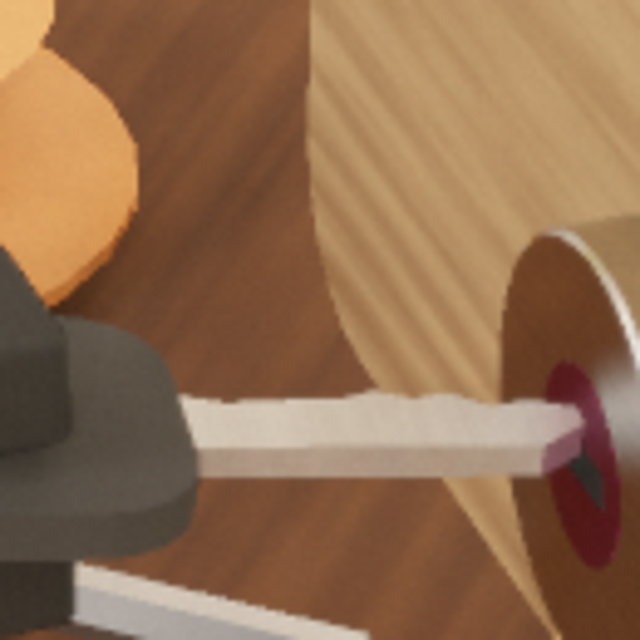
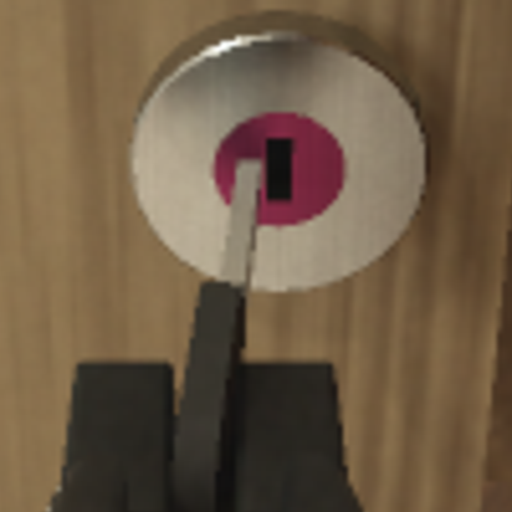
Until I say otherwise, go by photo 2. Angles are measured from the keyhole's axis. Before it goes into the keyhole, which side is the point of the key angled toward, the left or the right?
It's angled toward the right.
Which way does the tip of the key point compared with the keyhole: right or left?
Right
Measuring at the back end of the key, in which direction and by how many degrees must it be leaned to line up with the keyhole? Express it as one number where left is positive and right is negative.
-6°
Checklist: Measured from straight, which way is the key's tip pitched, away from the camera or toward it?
The tip is pitched 8° toward the camera.
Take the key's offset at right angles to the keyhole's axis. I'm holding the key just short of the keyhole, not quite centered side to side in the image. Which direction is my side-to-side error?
Leftward.
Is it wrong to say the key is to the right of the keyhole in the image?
Yes
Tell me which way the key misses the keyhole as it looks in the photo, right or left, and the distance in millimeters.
Left, 2.6 millimeters
